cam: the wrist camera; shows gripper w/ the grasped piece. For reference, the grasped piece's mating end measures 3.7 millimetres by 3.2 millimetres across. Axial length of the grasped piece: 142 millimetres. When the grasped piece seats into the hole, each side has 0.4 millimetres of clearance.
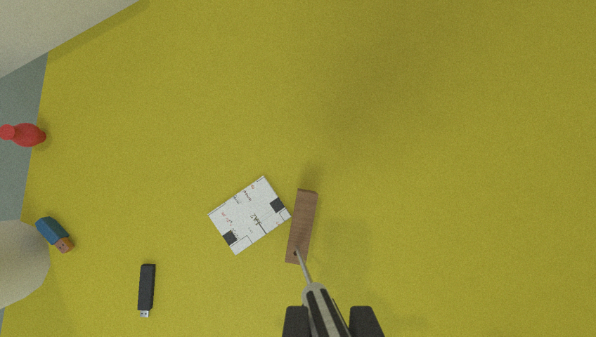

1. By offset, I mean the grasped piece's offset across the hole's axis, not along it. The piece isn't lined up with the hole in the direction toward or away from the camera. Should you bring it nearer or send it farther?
Farther
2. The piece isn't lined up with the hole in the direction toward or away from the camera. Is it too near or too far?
Too near
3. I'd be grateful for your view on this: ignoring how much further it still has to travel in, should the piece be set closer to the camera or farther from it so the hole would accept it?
farther
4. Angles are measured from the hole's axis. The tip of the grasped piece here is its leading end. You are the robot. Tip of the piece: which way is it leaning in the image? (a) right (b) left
b
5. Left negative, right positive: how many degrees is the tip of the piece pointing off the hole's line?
-7°
